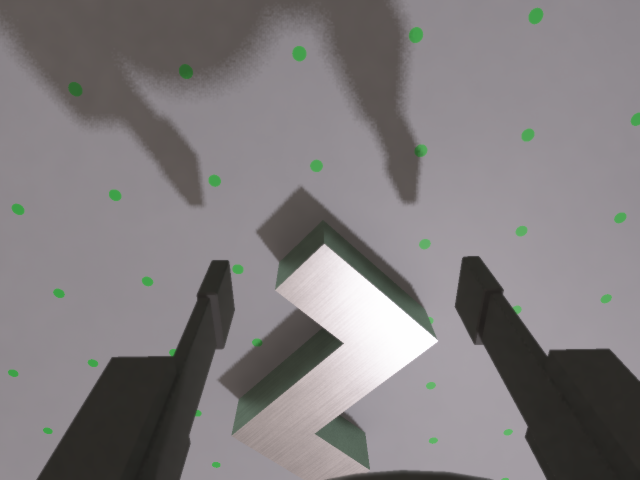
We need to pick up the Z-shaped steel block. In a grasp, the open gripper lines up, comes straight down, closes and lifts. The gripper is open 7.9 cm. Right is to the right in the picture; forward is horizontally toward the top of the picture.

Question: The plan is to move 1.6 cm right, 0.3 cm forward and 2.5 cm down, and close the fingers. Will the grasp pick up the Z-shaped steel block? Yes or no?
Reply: No
